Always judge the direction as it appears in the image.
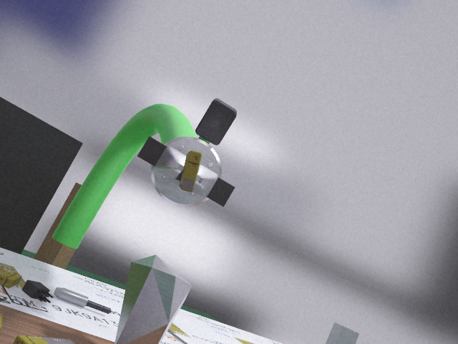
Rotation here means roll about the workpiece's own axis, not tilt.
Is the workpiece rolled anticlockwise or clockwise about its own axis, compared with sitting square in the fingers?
Anticlockwise
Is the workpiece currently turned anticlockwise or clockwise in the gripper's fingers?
Anticlockwise
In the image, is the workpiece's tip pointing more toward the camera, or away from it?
Toward
